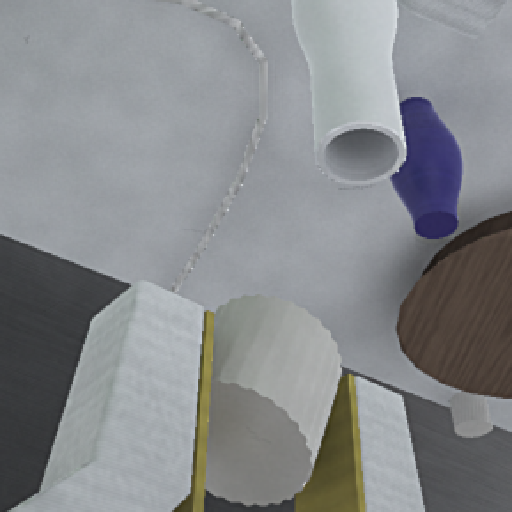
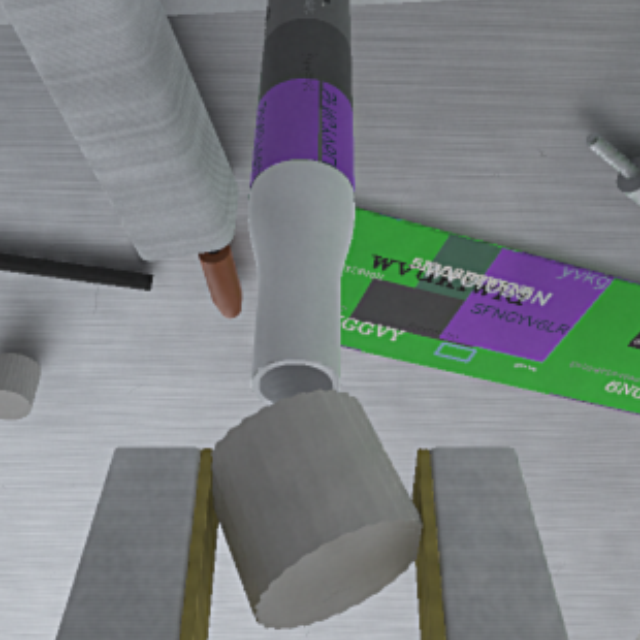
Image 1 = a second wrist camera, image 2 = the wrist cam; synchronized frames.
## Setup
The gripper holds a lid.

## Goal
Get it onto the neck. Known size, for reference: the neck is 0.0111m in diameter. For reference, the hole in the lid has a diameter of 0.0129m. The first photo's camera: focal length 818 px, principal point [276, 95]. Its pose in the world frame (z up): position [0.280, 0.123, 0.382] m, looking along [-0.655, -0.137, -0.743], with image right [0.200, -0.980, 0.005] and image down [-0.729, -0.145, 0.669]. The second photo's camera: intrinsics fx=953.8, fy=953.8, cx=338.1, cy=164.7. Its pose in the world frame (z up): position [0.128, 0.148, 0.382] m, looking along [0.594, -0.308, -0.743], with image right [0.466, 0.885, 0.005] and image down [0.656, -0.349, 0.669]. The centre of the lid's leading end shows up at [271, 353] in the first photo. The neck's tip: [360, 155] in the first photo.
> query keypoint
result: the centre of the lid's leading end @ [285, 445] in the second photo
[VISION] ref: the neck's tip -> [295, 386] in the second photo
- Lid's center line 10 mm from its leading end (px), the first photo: [244, 418]
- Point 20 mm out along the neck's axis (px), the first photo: [376, 296]
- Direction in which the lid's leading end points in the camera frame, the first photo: [0.28, -0.40, 0.87]
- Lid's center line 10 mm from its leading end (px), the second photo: [326, 539]
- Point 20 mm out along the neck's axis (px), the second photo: [290, 544]
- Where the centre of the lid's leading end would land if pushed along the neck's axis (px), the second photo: [291, 295]
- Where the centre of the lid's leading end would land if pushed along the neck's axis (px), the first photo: [271, 225]
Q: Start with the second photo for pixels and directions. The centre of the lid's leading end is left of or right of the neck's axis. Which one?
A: Left
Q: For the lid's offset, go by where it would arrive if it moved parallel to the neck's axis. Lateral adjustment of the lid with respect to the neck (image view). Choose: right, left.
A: Right
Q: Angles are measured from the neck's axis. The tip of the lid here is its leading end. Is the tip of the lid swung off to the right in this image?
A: No.
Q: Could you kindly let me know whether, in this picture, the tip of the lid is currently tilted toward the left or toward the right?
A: The tip is tilted toward the left.
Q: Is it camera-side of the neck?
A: Yes.
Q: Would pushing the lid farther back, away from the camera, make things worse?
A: No
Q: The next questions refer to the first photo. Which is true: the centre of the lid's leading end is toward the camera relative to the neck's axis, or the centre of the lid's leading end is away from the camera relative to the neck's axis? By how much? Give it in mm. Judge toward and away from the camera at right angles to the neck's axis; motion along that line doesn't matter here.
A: Away, 12.5 mm
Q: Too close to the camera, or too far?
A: Too far.
